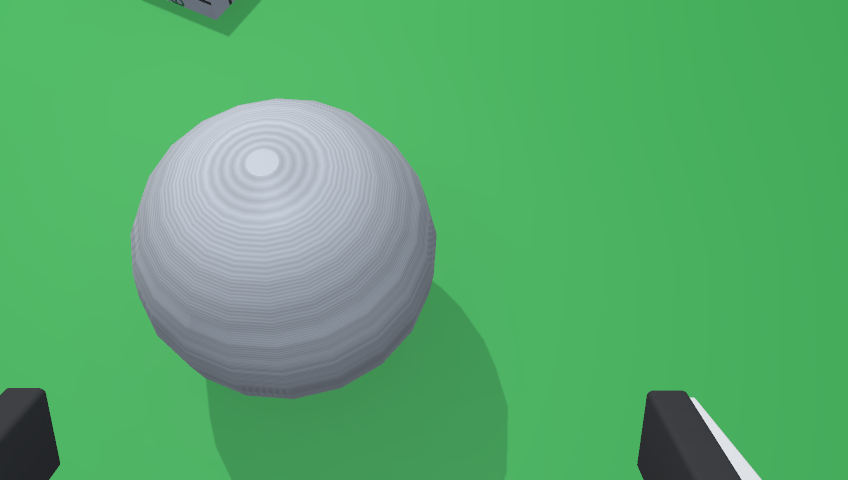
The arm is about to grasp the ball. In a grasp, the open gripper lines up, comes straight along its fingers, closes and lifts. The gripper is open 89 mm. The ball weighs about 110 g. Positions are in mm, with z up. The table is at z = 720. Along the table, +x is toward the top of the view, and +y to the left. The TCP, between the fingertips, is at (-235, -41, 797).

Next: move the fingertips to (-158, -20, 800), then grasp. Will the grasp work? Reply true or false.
false
